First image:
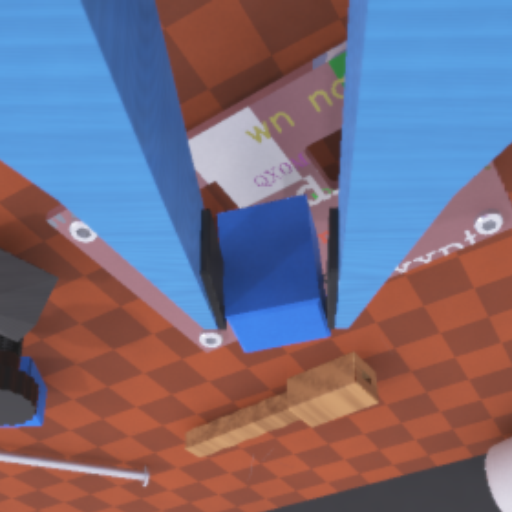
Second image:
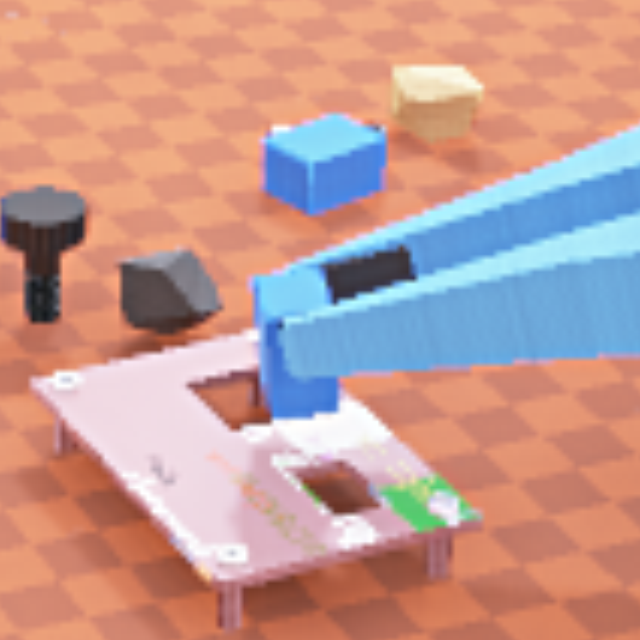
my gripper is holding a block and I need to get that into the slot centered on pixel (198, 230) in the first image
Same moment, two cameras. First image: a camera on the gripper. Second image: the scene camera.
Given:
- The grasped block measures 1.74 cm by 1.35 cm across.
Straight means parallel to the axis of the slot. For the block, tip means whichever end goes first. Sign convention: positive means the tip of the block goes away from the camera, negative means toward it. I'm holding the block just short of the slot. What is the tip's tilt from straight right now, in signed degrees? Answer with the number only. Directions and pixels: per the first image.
-6
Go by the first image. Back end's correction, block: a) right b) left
b
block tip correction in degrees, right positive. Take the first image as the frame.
4
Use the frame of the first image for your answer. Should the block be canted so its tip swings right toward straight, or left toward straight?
Right
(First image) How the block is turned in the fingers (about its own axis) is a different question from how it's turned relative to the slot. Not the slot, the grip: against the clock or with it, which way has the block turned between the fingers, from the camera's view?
against
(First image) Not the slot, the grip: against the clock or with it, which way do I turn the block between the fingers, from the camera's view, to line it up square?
with
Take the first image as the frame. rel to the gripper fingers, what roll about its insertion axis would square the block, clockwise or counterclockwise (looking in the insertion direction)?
clockwise
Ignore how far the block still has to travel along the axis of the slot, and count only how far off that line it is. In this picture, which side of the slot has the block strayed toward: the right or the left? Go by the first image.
It has strayed toward the right.
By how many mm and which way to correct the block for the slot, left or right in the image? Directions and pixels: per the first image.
14 mm left
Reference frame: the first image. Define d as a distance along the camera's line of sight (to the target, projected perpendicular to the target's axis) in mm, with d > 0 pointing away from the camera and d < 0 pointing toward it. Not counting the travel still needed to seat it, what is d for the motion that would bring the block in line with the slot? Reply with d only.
12
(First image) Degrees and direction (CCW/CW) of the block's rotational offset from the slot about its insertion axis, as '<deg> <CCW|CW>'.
19 CW
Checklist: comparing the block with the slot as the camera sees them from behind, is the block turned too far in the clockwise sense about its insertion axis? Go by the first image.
Yes
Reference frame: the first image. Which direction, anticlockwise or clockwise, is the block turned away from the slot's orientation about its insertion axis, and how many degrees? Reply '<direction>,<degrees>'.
clockwise,19
